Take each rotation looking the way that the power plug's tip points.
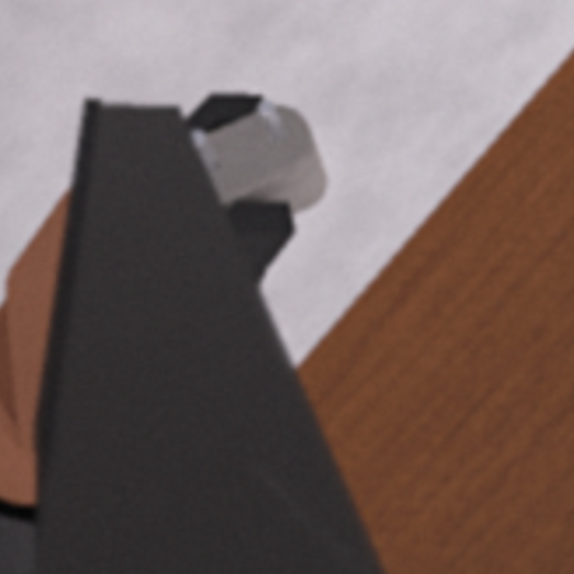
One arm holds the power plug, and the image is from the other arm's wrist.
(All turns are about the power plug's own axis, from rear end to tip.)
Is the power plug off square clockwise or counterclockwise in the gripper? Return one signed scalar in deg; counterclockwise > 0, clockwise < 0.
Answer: -10
